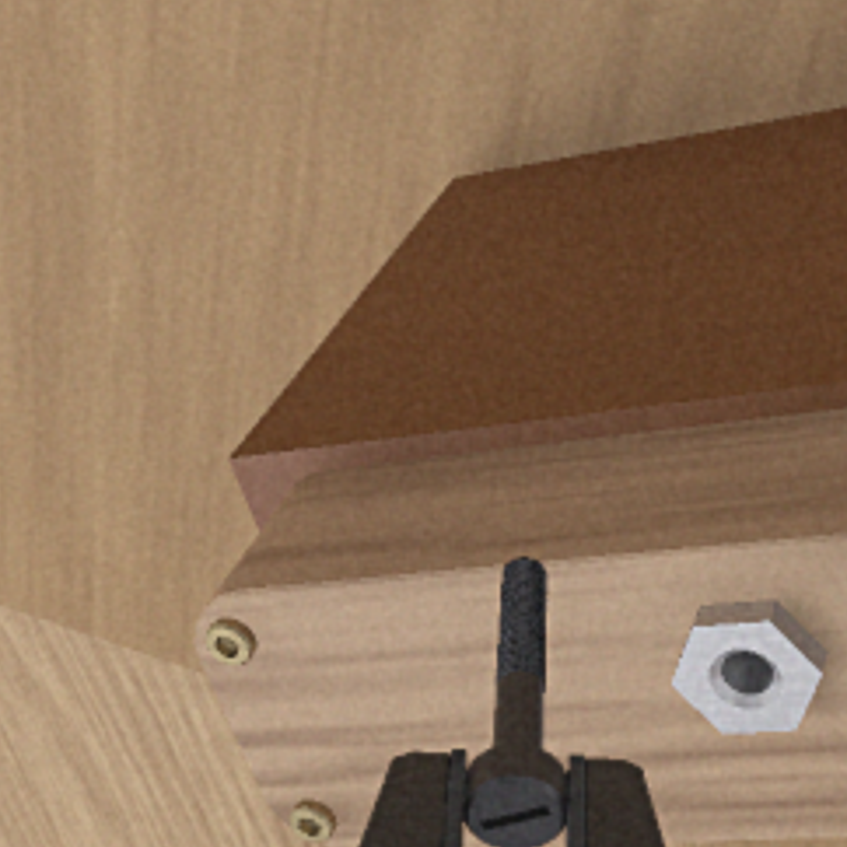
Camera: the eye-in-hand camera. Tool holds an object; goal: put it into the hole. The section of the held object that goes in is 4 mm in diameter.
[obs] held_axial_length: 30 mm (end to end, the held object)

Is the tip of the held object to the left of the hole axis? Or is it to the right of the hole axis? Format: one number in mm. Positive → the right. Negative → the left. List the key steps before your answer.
Tip at x=524, y=574, hole at x=745, y=679
Gap along the axis ≈ 9.5 mm
Pushed straight in, it lands at x=554, y=515
Its miss has a component of 237.8 px to the left
Scale that way ≈ 11.04 px/mm
Offset = 237.8 / 11.04 = 21.5 mm
Final answer: -21.5
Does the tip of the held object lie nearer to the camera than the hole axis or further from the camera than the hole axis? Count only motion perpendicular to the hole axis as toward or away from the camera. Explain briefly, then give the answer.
Tip at x=524, y=574, hole at x=745, y=679
Gap along the axis ≈ 9.5 mm
Pushed straight in, it lands at x=554, y=515
Its miss has a component of 83.2 px nearer to the camera
Scale that way ≈ 8.82 px/mm
Offset = 83.2 / 8.82 = 9.4 mm
Final answer: nearer
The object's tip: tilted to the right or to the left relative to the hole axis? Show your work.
Tip at x=524, y=574
20 mm back along its center line: x=518, y=730
If it were straight, that would be at x=452, y=719
The difference has a component of 65.8 px to the right
At about 13.12 px/mm, that's 65.8 / 13.12 = 5.0 mm
Its rear end leans asin(5.0 / 20) = 14° that way, so its tip points to the left
Final answer: left
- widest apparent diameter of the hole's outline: 54 px
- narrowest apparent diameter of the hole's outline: 42 px
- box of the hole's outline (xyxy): [718, 657, 772, 700]
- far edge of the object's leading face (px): x=518, y=592
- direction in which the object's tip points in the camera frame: [0.00, -0.65, 0.76]
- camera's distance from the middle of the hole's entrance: 16.2 cm
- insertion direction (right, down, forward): [0.25, -0.61, 0.75]
